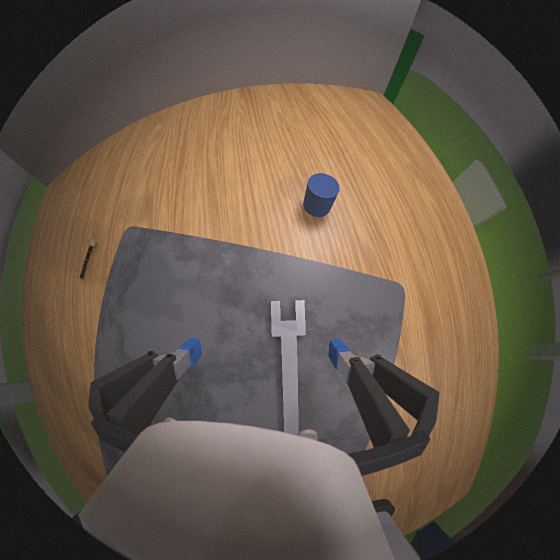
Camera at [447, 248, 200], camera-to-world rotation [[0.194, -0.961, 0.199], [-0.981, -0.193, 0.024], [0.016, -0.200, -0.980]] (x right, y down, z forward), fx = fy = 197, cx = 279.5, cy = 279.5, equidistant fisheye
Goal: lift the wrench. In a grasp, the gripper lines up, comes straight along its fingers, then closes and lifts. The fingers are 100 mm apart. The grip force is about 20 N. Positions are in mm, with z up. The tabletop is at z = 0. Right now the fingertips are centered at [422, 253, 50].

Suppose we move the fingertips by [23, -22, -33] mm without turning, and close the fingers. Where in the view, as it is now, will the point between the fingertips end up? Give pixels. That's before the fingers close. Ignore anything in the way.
[294, 325]

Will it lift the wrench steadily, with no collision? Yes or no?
No

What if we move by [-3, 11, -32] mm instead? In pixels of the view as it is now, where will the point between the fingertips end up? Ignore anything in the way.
[253, 346]

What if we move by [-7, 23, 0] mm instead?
[232, 352]

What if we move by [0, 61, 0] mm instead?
[190, 332]

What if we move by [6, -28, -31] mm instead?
[297, 344]
